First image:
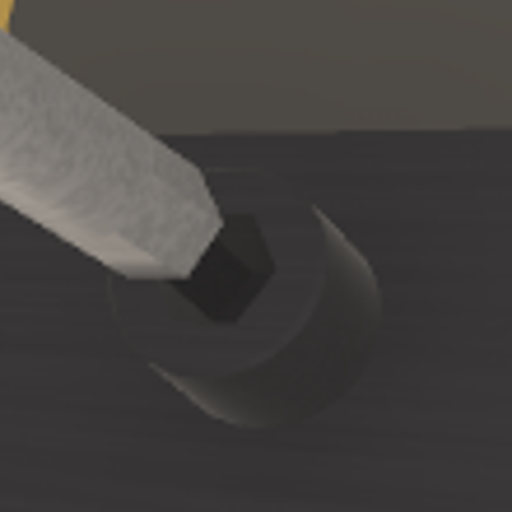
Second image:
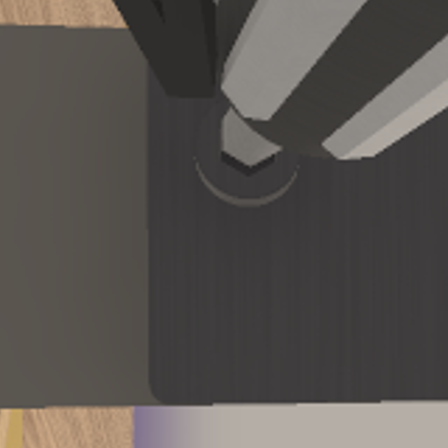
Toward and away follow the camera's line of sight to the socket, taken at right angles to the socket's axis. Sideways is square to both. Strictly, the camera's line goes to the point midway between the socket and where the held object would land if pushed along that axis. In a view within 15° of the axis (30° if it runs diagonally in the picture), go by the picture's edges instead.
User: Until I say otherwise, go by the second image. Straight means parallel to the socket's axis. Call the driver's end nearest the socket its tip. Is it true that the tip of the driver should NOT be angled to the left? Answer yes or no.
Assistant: yes
